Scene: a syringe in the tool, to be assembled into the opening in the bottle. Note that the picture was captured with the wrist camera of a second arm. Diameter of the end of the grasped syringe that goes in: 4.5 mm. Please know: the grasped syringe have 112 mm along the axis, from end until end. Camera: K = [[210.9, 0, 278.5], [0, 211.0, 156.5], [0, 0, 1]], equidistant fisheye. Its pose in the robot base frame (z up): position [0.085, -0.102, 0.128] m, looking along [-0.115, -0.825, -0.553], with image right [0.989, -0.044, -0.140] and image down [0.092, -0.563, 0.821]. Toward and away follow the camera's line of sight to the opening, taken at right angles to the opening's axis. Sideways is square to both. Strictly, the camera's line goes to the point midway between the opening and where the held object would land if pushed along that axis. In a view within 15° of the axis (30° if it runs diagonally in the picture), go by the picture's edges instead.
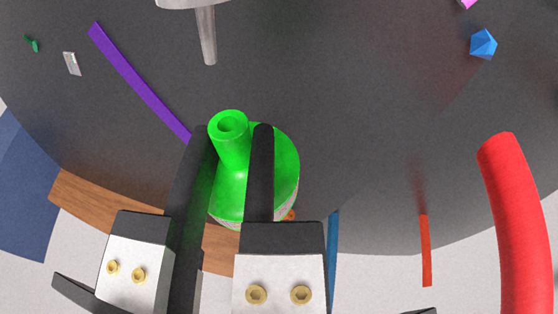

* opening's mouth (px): (227, 123)
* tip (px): (211, 61)
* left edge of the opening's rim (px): (217, 127)
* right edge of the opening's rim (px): (237, 120)
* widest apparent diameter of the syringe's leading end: 13 px
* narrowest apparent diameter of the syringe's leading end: 8 px
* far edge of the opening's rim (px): (225, 116)
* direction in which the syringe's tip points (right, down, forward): [-0.11, 0.43, 0.90]
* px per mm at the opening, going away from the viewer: 2.2
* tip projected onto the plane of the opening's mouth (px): (227, 113)
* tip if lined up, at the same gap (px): (210, 69)

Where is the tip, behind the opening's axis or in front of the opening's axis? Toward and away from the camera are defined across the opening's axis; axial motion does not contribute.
behind

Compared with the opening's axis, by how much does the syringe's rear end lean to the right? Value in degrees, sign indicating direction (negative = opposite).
5

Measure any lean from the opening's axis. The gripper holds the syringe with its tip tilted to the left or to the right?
The tip is tilted to the left.

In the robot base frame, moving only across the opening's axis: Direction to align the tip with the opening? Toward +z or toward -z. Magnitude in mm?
+z, 4 mm

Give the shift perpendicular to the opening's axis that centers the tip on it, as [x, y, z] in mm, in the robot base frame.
[1.5, -0.2, 4.4]

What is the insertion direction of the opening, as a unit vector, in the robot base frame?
[-0.01, -1.00, -0.03]

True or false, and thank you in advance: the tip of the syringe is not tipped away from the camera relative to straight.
False

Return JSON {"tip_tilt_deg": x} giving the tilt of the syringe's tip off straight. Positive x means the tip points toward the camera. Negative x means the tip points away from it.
{"tip_tilt_deg": -9}

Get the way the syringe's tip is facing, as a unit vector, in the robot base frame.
[-0.18, -0.98, -0.13]
